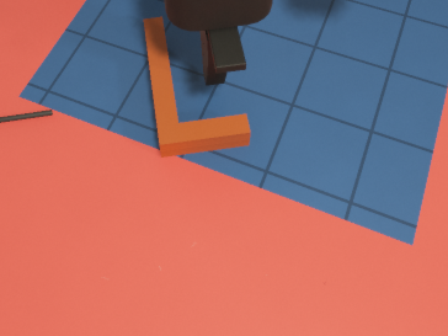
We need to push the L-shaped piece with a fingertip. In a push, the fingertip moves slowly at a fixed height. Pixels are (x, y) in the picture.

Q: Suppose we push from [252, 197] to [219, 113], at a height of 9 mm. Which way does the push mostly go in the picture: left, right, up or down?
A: up

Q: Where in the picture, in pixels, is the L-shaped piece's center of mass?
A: [176, 97]

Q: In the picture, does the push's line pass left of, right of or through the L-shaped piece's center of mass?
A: Right of it

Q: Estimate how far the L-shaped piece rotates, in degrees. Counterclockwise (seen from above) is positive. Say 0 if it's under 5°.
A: 13
